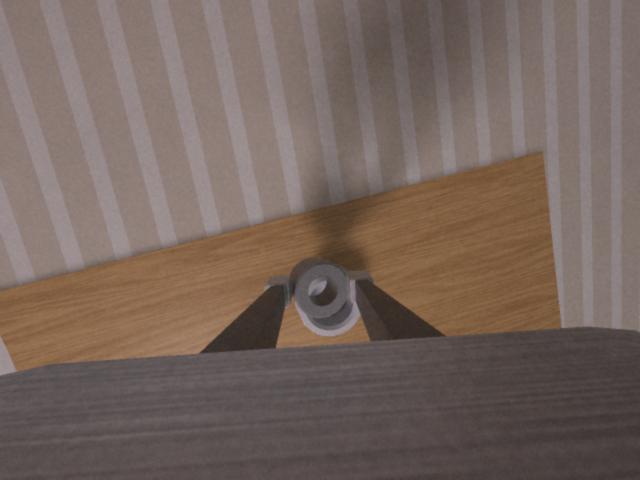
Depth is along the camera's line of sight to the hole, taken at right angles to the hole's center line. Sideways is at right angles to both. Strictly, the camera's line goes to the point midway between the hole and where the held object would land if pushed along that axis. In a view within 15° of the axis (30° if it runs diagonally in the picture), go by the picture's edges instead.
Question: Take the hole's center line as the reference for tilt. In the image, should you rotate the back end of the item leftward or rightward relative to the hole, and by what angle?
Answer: Leftward, 10°
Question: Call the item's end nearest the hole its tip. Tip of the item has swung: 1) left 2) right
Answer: 1
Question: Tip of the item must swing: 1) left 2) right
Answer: 2
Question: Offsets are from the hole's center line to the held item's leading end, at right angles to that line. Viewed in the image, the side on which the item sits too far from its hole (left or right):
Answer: Left
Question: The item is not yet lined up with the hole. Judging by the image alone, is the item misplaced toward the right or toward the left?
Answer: Toward the left
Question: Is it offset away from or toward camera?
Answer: Toward
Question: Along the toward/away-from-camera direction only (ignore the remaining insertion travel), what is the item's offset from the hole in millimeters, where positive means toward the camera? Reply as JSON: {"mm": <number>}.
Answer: {"mm": 23}
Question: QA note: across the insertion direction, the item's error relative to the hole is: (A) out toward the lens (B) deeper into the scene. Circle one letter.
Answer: A
